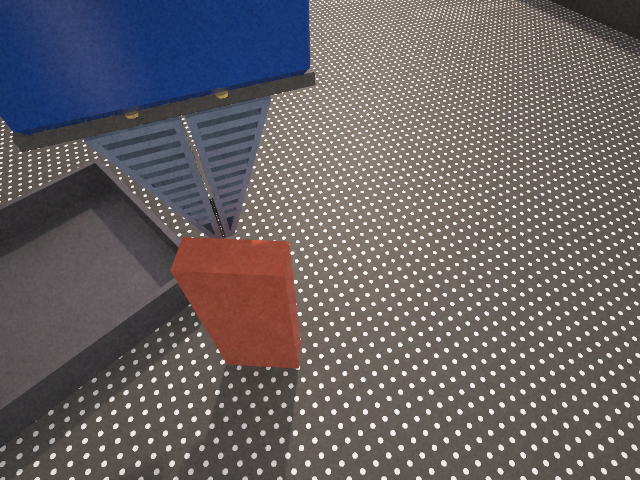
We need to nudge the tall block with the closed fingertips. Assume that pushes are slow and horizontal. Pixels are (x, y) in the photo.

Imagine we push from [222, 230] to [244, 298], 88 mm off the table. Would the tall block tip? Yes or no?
Yes
